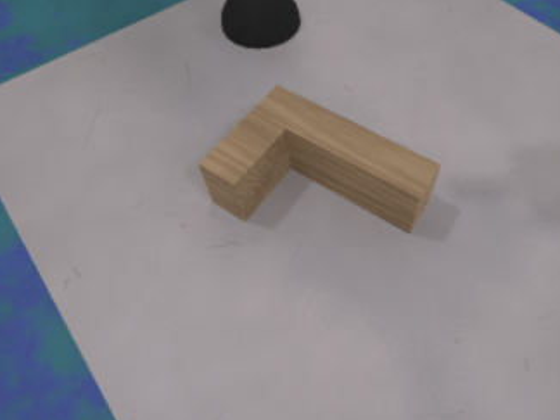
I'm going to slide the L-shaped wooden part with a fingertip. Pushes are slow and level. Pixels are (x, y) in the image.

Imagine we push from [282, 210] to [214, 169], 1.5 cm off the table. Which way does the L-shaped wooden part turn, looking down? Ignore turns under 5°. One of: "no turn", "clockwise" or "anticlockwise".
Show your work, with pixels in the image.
In the image, it goes mostly left.
The center of mass is at [314, 160].
The push's line passes below the center of mass.
Pushing left, below the center of mass, turns it clockwise.
Answer: clockwise
